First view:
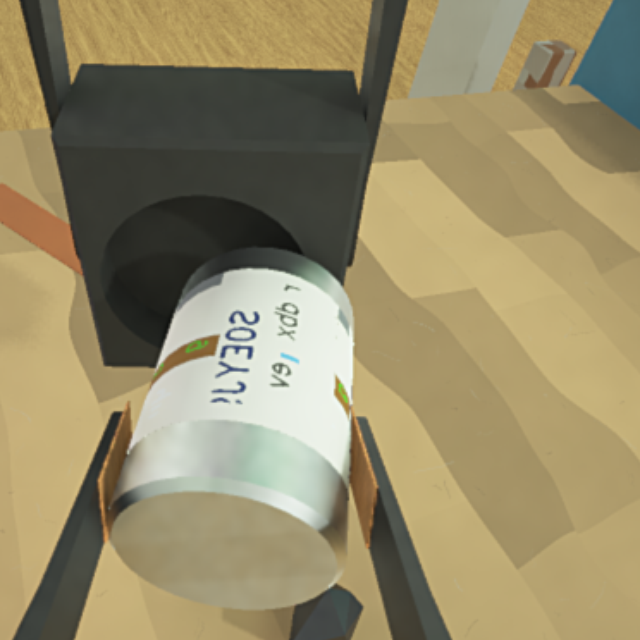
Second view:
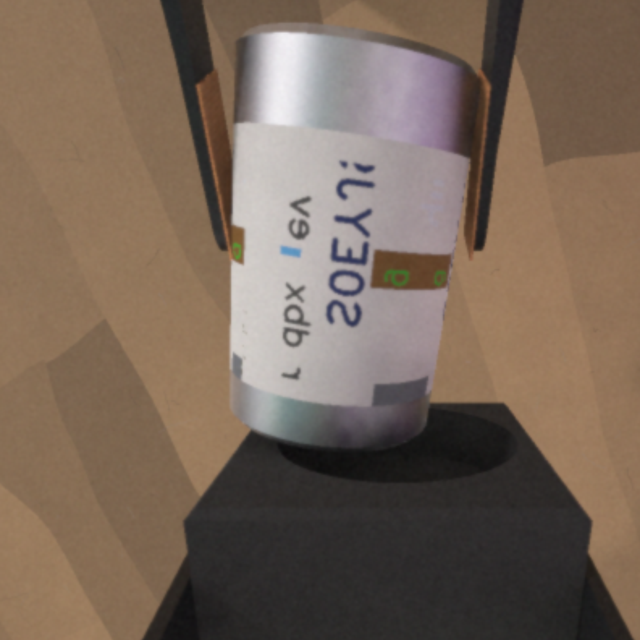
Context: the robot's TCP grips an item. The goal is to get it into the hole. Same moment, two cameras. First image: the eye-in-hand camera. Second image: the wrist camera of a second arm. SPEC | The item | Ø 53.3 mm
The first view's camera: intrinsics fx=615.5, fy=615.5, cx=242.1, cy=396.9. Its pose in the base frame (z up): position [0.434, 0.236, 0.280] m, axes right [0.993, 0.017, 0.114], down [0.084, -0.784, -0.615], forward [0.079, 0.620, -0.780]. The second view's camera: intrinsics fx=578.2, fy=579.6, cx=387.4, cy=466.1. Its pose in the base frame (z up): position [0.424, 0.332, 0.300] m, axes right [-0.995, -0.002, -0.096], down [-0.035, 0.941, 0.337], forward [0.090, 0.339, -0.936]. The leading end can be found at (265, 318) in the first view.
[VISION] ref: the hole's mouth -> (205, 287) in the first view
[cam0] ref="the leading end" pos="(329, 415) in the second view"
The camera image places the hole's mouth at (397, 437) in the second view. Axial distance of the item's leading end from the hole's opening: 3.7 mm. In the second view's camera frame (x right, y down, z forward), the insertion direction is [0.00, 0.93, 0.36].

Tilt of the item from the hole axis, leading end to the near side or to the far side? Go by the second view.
far side
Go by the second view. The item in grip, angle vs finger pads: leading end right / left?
left
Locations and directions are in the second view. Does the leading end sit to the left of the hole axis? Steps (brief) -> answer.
Leading end at (329, 415), hole at (397, 437)
Gap along the axis ≈ 3.7 mm
Pushed straight in, it lands at (330, 427)
Its miss has a component of 67.1 px left
Scale that way ≈ 3.69 px/mm
Offset = 67.1 / 3.69 = 18.2 mm
Answer: yes
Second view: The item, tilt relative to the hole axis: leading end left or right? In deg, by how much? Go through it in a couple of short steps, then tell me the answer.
Leading end at (329, 415)
50 mm back along its center line: (347, 219)
If it were straight, that would be at (322, 217)
The difference has a component of 25.5 px right
At about 4.13 px/mm, that's 25.5 / 4.13 = 6.2 mm
Its rear end leans asin(6.2 / 50) = 7° that way, so its leading end points left
Answer: 7° left
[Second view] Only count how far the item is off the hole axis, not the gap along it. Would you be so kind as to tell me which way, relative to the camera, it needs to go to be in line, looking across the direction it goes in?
Toward the camera
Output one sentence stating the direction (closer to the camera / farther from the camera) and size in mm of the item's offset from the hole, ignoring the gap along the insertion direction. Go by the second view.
The item is 9.5 mm farther from the camera.
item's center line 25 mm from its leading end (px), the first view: (255, 374)
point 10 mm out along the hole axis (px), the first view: (203, 310)
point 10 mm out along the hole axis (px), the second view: (397, 400)
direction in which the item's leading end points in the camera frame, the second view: [-0.13, 0.90, 0.42]
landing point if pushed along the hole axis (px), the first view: (265, 310)
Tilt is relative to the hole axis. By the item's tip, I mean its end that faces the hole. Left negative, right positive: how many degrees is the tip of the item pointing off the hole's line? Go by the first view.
7°
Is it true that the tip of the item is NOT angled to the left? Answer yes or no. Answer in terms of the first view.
yes
